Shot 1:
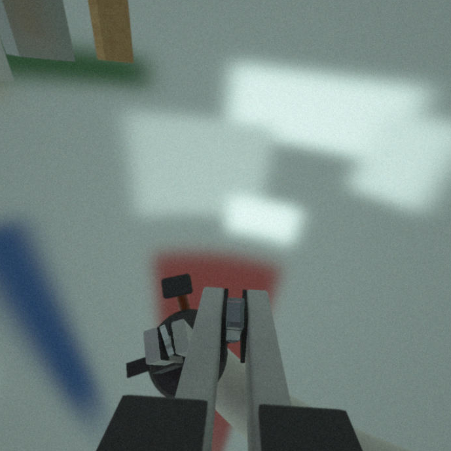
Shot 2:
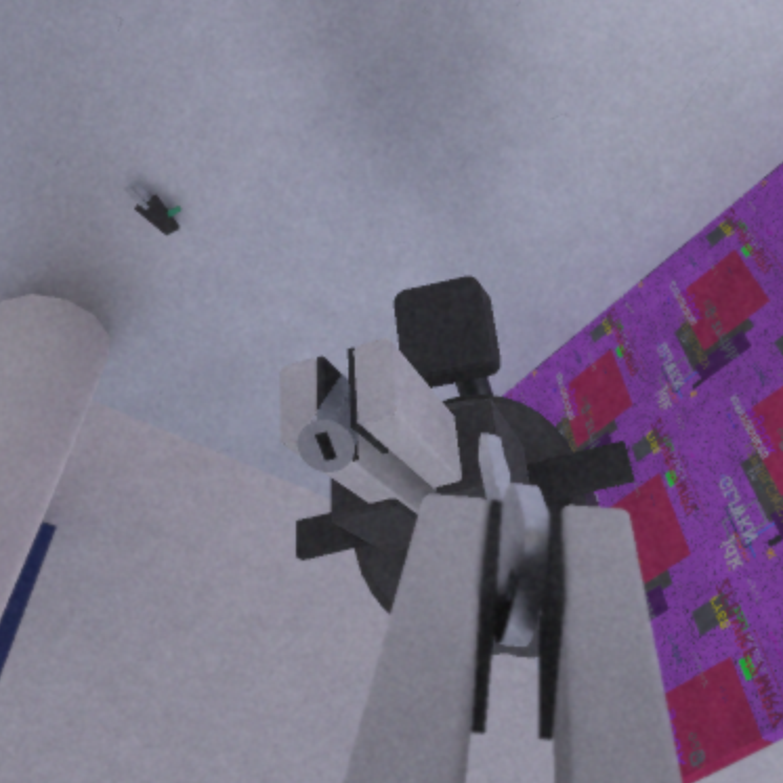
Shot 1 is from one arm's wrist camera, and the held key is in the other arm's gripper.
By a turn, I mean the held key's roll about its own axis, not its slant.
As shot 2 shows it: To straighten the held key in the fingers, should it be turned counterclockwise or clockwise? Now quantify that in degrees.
Counterclockwise, 9.2°

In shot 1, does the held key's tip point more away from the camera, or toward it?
Toward
